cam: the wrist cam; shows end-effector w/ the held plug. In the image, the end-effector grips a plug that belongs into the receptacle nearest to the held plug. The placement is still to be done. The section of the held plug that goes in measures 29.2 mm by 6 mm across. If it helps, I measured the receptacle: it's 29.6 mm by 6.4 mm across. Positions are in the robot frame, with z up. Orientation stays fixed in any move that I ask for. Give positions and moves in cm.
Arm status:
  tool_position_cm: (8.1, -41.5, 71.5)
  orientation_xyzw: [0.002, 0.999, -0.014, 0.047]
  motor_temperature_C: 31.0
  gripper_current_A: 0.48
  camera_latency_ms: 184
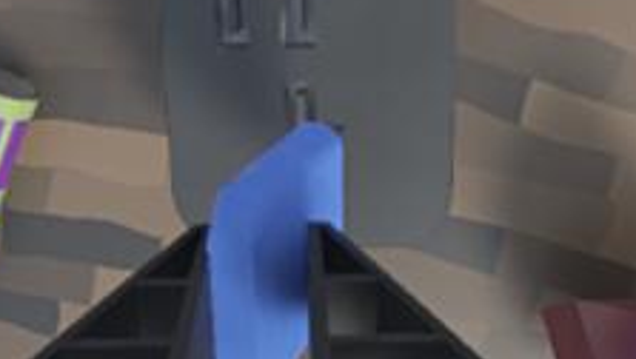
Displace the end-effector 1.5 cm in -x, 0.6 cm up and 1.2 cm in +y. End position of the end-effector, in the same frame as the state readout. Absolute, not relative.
(6.6, -40.3, 72.1)
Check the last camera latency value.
184 ms
